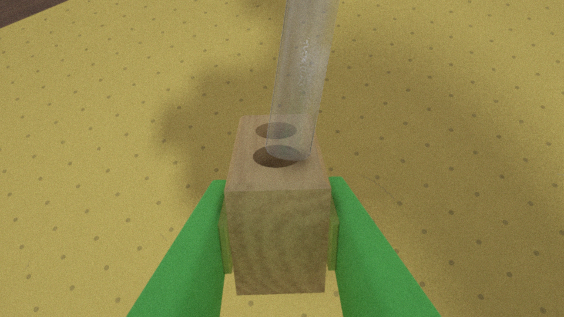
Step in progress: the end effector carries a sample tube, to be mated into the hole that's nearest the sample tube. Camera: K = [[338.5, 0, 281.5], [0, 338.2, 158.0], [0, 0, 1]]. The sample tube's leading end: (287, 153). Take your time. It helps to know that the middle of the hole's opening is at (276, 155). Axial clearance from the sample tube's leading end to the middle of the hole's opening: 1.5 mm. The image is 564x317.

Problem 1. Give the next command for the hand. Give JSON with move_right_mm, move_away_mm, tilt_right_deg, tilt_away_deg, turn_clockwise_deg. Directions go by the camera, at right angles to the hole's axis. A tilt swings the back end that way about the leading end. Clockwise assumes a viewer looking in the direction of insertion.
{"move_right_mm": -2.8, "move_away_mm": 1.6, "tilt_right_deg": -10, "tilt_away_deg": -10, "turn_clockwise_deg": 0}
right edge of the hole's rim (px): (300, 155)
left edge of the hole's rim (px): (252, 156)
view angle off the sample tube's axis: 72 degrees
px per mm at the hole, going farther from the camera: 1.7
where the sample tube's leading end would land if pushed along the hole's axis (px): (287, 158)
